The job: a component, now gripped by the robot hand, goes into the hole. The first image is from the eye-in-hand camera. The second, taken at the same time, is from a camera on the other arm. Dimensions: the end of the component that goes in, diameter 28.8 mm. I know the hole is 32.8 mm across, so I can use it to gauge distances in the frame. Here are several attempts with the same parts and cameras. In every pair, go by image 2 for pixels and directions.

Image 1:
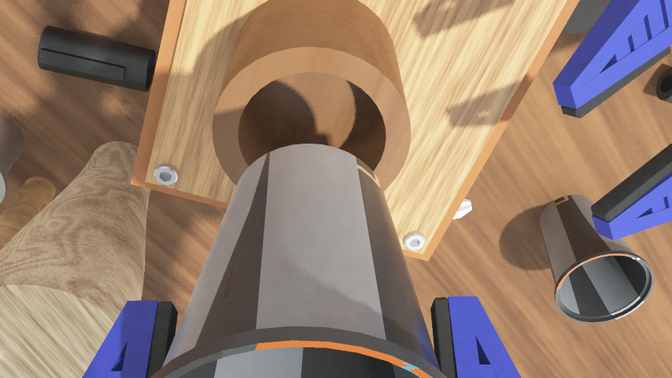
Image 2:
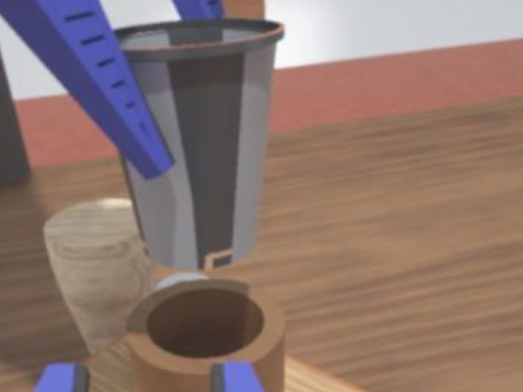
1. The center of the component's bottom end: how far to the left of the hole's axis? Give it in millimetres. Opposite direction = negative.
0.0

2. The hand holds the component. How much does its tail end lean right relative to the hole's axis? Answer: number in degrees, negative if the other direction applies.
0

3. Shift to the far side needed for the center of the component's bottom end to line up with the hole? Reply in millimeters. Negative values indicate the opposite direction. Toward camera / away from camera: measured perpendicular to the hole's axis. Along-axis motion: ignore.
0.0

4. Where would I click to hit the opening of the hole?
[205, 320]

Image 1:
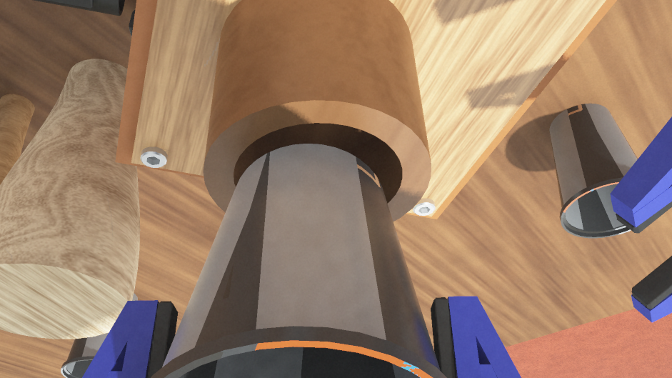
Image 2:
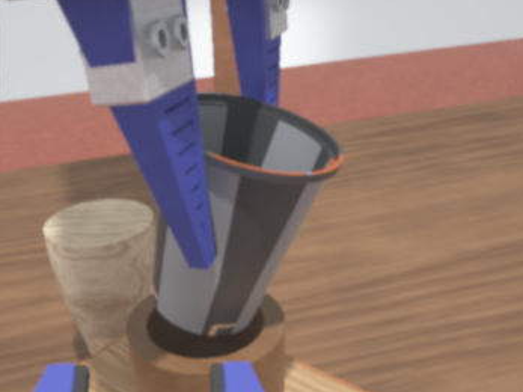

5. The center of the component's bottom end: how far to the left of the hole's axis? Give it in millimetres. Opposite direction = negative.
0.2

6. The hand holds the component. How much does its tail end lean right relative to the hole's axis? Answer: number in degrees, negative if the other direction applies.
16

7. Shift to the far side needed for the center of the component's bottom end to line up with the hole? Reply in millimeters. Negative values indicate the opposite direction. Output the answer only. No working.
-2.0

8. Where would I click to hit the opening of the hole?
[205, 320]
